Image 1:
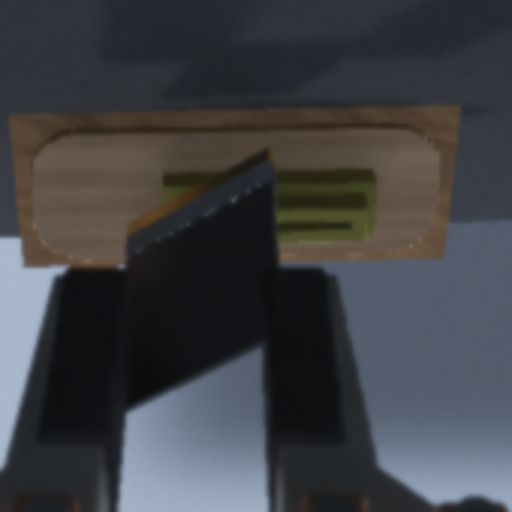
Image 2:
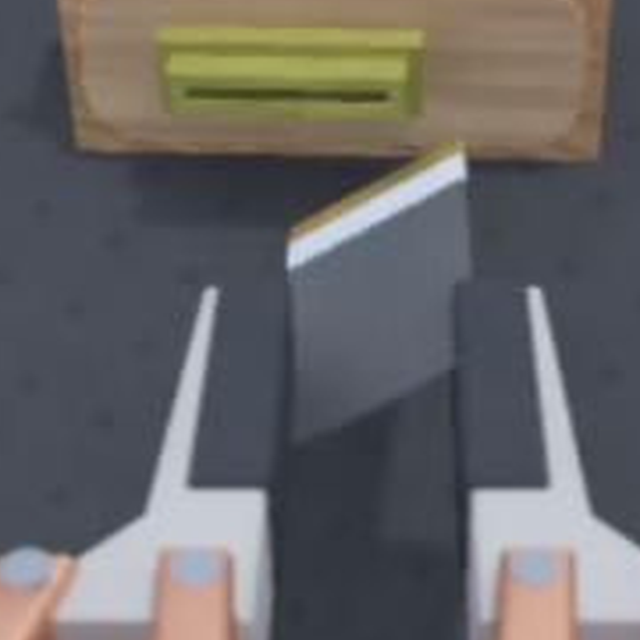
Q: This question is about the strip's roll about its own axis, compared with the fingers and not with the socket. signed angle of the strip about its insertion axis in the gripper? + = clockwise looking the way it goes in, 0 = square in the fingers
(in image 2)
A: -32°

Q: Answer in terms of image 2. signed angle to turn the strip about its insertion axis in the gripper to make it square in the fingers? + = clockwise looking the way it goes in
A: +32°

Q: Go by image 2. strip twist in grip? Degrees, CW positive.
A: -32°

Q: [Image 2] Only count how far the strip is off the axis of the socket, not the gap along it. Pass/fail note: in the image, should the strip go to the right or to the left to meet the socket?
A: To the left

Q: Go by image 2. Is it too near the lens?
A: No

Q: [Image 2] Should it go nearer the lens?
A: Yes

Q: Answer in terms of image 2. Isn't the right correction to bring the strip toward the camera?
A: Yes

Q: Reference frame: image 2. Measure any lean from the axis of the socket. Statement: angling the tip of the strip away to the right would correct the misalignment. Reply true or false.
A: true

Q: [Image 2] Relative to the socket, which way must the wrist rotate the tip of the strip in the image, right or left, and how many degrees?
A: Right, 2 degrees

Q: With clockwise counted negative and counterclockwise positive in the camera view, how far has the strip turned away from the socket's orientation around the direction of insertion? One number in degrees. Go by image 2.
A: +32°

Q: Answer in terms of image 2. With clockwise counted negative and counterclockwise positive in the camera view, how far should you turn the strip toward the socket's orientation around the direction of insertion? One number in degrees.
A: -32°
